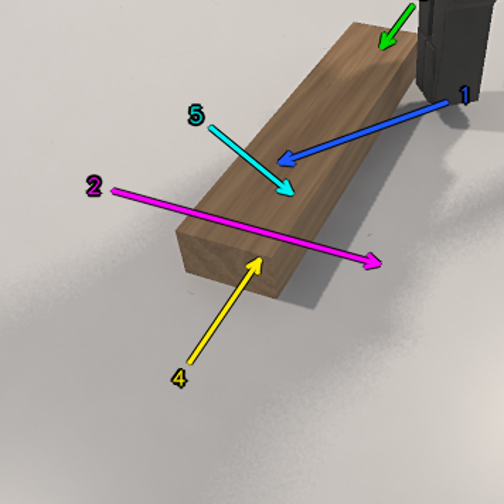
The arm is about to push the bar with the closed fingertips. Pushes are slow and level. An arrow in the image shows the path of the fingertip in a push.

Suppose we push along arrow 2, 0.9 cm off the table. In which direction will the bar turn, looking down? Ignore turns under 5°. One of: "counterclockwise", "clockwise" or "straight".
counterclockwise
